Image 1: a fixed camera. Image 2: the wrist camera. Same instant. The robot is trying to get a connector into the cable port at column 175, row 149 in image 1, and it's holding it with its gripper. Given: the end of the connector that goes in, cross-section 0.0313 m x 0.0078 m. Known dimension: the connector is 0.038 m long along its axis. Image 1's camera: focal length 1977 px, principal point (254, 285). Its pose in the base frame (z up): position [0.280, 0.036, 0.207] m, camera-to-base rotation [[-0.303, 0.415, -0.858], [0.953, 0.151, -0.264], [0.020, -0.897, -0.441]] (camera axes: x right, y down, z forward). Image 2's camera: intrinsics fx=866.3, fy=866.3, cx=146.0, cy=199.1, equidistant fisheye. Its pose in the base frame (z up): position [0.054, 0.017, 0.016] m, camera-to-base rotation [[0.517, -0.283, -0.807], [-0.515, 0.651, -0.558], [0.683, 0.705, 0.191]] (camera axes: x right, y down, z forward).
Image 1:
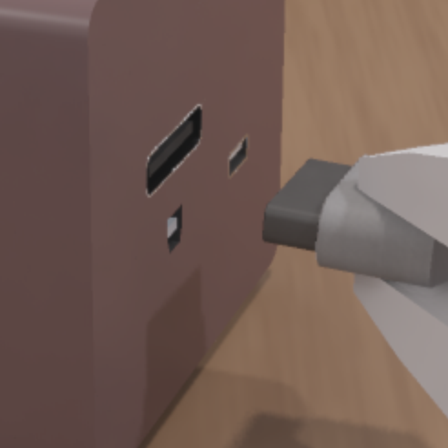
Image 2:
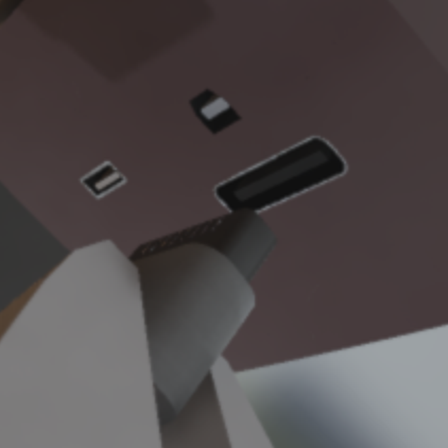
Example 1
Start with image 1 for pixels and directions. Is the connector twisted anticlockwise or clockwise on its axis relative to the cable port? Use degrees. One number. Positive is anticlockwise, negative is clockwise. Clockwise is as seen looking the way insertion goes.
-4

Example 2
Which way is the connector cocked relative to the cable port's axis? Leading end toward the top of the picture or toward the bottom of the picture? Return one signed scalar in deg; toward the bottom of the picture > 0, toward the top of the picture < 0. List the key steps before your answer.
Leading end at (286, 198)
20 mm back along its center line: (387, 217)
If it were straight, that would be at (387, 213)
The difference has a component of 4.2 px toward the bottom of the picture
At about 5.3 px/mm, that's 4.2 / 5.3 = 0.8 mm
Its tail end leans asin(0.8 / 20) = 2° that way, so its leading end points toward the top of the picture
Final answer: -2

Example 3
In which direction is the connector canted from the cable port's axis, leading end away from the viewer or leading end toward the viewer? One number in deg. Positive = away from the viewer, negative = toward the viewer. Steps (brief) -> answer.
Leading end at (286, 198)
20 mm back along its center line: (387, 217)
If it were straight, that would be at (387, 213)
The difference has a component of 0.4 px away from the viewer
At about 1.08 px/mm, that's 0.4 / 1.08 = 0.4 mm
Its tail end leans asin(0.4 / 20) = 1° that way, so its leading end points toward the viewer
Final answer: -1
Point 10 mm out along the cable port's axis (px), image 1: (223, 156)
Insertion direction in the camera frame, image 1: [-0.95, -0.15, 0.26]
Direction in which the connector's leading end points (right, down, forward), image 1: [-0.95, -0.19, 0.25]
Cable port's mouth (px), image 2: (276, 180)
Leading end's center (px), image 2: (203, 244)
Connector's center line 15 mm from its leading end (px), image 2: (152, 309)
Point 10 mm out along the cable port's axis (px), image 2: (252, 216)
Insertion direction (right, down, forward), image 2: [0.51, -0.65, 0.56]
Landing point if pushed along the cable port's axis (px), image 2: (267, 152)
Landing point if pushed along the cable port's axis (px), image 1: (169, 181)

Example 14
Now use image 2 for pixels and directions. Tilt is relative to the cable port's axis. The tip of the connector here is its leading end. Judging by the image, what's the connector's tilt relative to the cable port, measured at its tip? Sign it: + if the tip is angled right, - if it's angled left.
2°

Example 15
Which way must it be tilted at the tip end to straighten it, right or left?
left
